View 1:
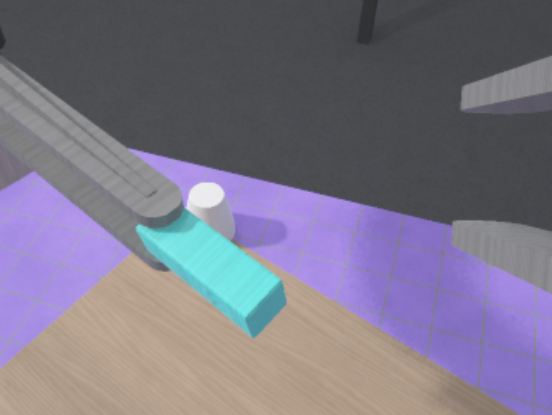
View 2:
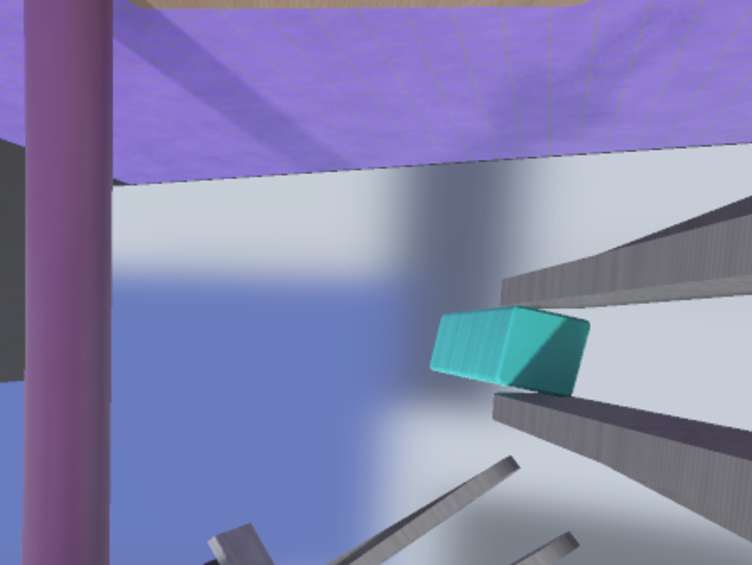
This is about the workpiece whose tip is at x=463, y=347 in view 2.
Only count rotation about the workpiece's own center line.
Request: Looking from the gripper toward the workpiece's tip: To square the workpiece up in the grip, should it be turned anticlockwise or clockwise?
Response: anticlockwise
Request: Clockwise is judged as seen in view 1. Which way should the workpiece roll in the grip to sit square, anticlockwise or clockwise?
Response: clockwise
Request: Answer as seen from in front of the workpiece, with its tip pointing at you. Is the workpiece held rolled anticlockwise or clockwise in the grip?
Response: anticlockwise
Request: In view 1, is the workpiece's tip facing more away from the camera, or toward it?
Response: toward
